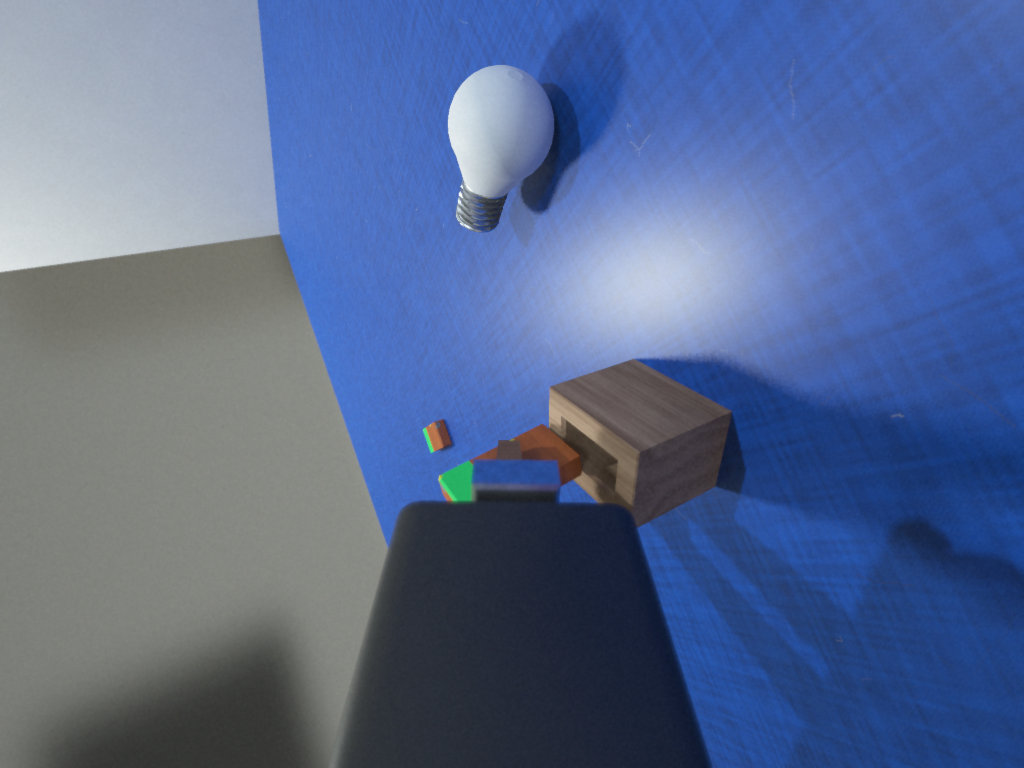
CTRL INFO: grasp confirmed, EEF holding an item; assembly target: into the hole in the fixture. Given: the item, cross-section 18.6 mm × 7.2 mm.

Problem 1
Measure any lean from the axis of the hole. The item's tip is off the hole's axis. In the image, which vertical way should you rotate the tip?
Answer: Down

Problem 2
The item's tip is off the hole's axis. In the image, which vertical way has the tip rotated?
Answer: Up

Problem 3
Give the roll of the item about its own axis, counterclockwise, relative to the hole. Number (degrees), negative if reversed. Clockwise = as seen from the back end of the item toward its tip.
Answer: 0

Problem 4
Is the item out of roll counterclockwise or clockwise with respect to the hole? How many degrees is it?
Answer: 0 deg

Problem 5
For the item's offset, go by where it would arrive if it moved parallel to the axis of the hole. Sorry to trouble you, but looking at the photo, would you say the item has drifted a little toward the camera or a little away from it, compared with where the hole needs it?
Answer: away

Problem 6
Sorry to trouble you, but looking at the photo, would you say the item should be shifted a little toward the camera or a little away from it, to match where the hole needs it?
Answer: toward

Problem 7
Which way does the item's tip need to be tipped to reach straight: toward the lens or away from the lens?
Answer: Away from the lens, by 6°.

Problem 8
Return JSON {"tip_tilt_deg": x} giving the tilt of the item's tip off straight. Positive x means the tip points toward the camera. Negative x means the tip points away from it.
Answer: {"tip_tilt_deg": 6}
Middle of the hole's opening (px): (586, 455)
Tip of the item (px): (563, 447)
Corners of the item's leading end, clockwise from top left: (545, 425), (580, 455), (581, 470), (547, 440)
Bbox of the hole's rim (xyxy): [562, 420, 614, 493]
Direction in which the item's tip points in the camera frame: [0.85, -0.39, 0.36]
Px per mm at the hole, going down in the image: 3.7
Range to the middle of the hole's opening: 14.1 cm
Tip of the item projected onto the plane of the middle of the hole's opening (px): (564, 446)
